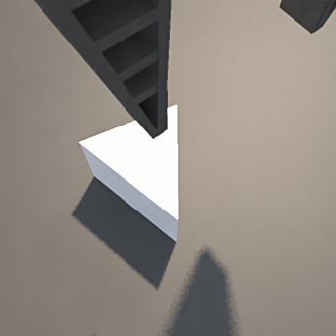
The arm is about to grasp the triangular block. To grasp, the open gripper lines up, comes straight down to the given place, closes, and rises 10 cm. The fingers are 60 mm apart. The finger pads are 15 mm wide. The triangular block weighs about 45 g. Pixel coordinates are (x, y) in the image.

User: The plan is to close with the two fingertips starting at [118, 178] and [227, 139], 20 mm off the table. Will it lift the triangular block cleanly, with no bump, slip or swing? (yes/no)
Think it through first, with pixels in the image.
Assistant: Way in: a finger hits the triangular block at [116, 172].
Answer: no
